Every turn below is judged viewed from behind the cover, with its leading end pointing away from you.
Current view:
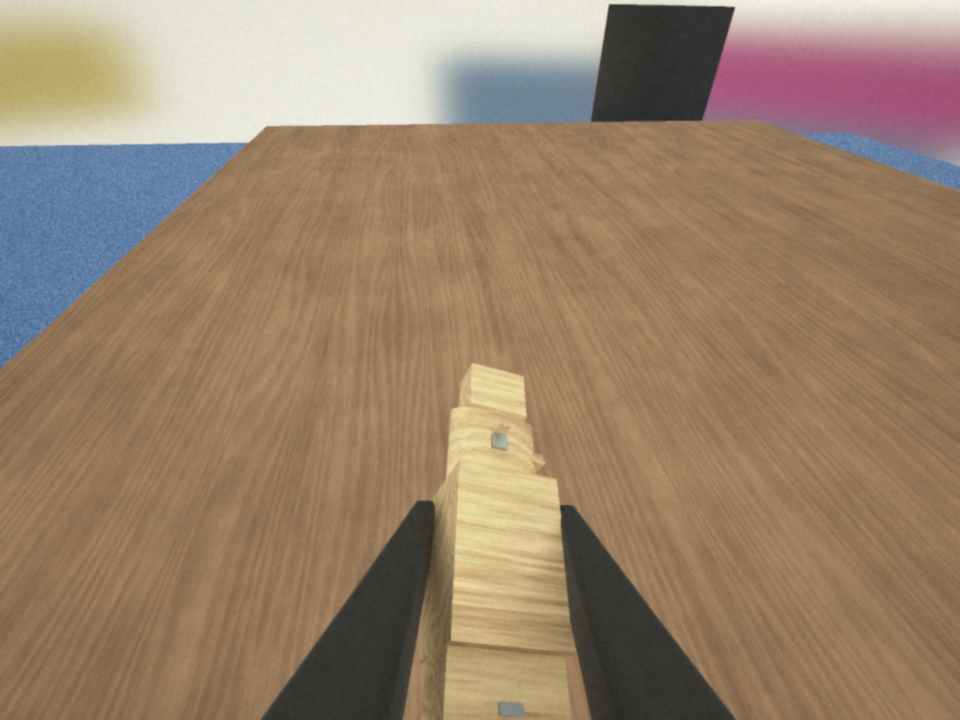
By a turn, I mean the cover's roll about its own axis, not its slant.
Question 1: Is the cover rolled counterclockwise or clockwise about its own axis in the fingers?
clockwise
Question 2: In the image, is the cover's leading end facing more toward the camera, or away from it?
away
